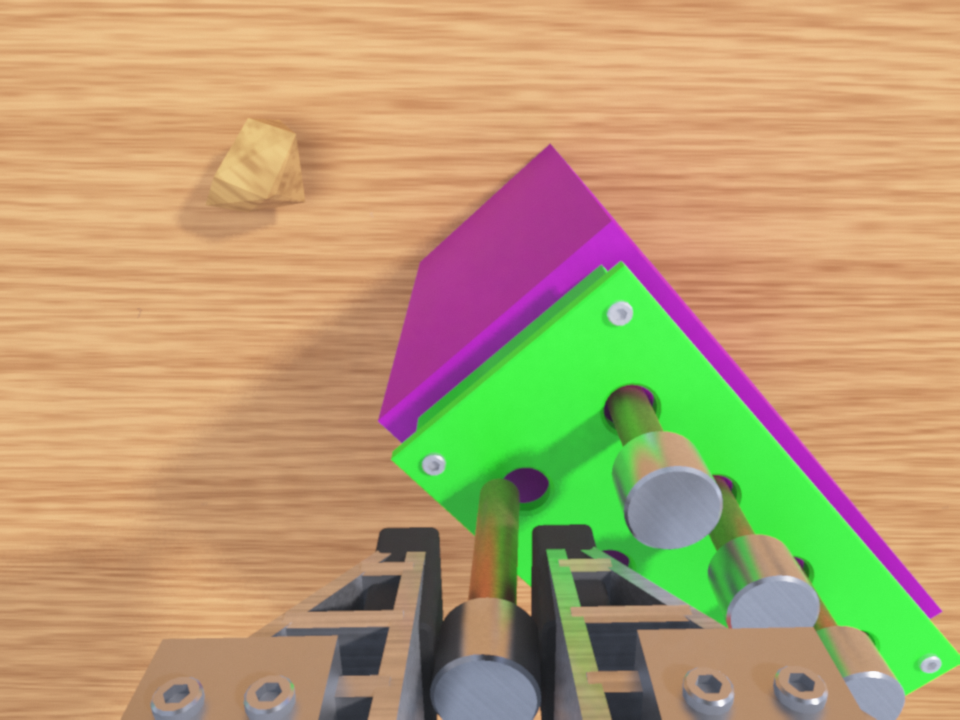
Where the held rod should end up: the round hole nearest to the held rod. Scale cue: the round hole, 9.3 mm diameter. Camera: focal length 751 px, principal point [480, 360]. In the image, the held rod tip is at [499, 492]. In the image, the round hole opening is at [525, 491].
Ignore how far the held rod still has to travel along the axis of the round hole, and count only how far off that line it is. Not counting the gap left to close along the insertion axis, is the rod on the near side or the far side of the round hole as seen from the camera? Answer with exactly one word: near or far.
near
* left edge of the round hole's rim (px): [499, 493]
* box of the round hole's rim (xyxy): [499, 469, 550, 513]
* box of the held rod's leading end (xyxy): [485, 480, 514, 505]
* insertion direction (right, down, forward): [0.00, -0.38, 0.92]
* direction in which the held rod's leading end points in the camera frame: [0.06, -0.38, 0.92]
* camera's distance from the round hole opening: 13.9 cm
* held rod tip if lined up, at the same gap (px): [526, 501]
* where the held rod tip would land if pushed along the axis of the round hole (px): [499, 483]
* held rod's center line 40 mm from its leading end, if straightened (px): [509, 663]
